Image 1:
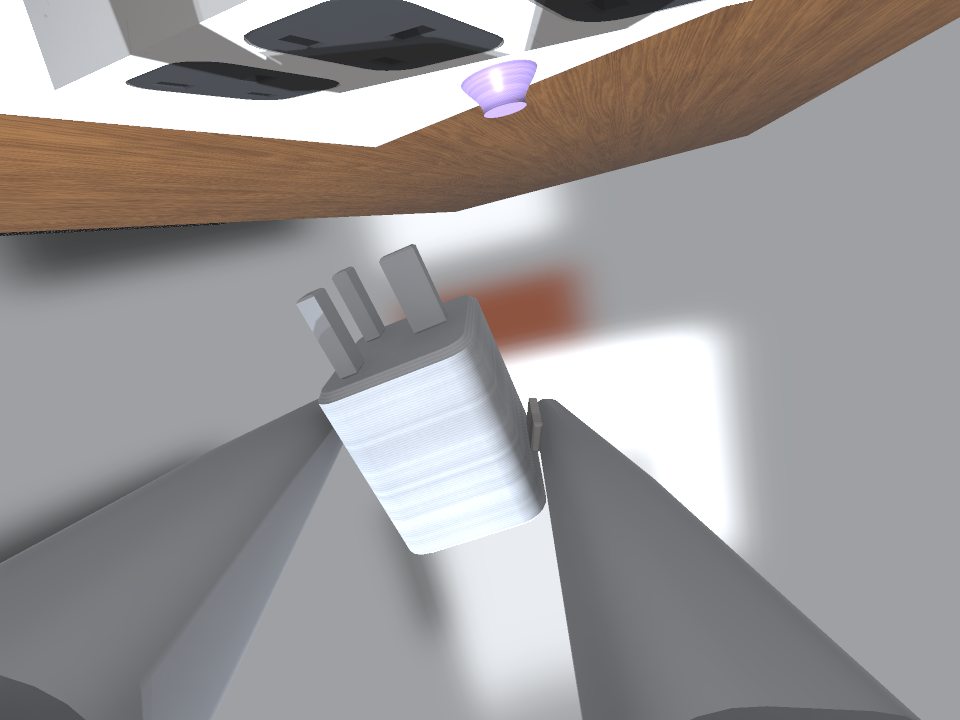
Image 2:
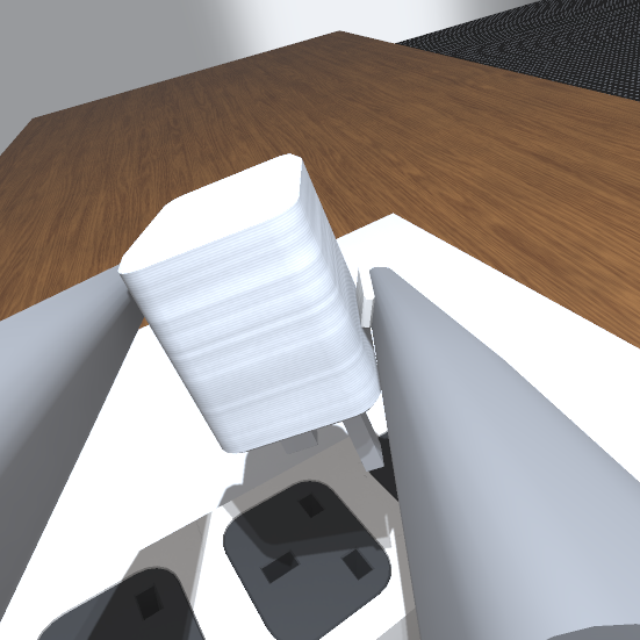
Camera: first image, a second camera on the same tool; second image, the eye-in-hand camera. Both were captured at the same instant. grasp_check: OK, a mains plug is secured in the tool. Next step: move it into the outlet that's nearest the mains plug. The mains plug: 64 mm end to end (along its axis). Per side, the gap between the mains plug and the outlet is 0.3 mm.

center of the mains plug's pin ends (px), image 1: (365, 264)
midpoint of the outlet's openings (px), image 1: (382, 43)
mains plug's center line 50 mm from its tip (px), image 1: (458, 445)
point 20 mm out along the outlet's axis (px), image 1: (396, 160)
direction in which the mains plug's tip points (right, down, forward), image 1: [-0.38, -0.85, -0.36]
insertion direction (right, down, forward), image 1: [-0.05, -0.93, -0.37]
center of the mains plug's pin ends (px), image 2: (332, 435)
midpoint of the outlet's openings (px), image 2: (304, 550)
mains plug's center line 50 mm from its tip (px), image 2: (245, 259)
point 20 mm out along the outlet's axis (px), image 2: (299, 495)
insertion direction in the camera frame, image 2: [0.05, 0.93, 0.36]
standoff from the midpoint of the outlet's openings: 40 mm
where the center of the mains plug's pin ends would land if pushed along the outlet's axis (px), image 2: (337, 553)
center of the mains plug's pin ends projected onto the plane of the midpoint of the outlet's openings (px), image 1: (332, 44)

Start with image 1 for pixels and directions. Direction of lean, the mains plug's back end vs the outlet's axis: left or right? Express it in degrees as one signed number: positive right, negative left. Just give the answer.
+19

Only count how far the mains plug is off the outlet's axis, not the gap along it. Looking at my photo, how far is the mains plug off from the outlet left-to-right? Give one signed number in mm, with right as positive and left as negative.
-9 mm

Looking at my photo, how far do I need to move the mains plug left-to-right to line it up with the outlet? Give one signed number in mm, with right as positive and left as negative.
+9 mm

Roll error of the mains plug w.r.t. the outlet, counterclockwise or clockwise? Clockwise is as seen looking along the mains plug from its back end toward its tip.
clockwise
